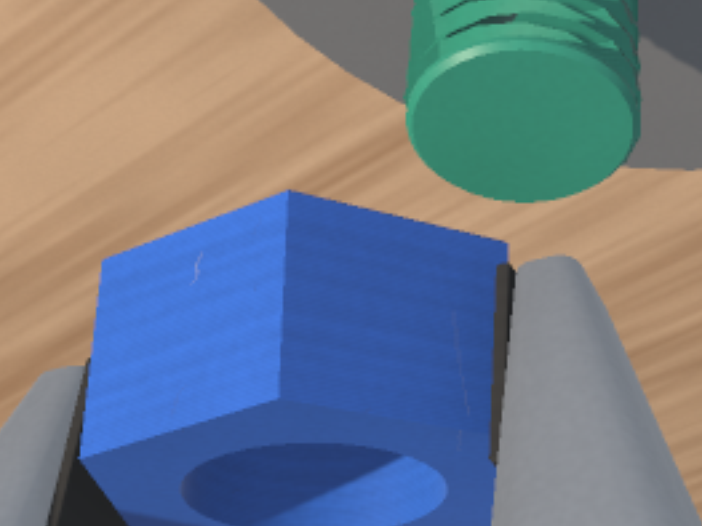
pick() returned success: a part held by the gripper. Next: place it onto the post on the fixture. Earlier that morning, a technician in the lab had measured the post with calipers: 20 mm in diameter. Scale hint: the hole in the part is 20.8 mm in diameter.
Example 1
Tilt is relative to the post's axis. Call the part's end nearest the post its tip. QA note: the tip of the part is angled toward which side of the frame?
Left

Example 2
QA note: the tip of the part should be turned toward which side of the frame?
Right

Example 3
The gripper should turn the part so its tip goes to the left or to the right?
So the tip goes to the right.

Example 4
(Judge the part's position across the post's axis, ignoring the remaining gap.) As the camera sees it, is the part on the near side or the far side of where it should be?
the far side

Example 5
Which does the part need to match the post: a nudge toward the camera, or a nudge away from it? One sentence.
It needs a nudge toward the camera.

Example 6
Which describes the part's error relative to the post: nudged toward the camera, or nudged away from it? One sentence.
It's nudged away from the camera.

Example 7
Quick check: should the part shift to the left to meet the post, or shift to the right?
It should shift to the right.

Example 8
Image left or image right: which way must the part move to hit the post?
Image right

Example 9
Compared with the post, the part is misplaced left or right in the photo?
Left

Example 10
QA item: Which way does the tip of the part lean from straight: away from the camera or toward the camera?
The tip leans 9.3° toward the camera.

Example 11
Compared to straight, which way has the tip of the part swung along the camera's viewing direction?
Toward the camera

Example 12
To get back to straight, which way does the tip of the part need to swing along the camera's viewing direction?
Away from the camera
